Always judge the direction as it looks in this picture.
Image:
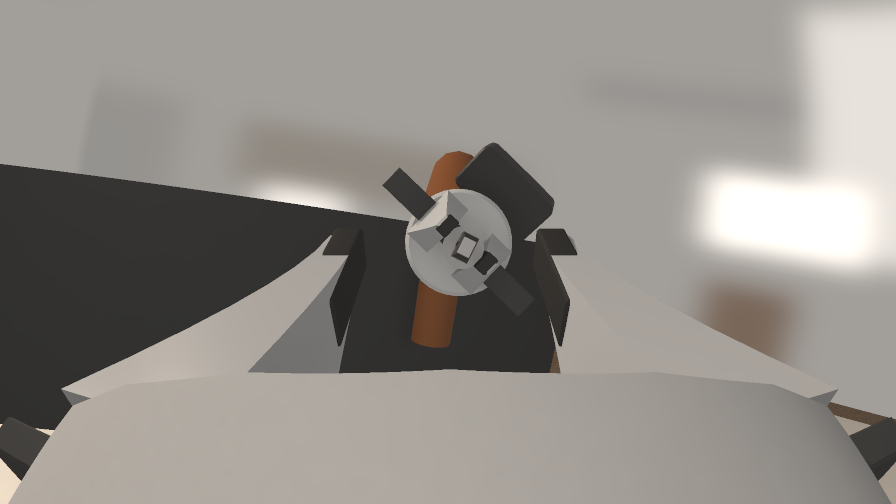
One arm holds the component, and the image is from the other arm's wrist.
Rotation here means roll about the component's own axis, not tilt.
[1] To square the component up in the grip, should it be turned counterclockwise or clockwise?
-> Clockwise
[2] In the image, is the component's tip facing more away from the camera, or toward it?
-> Toward
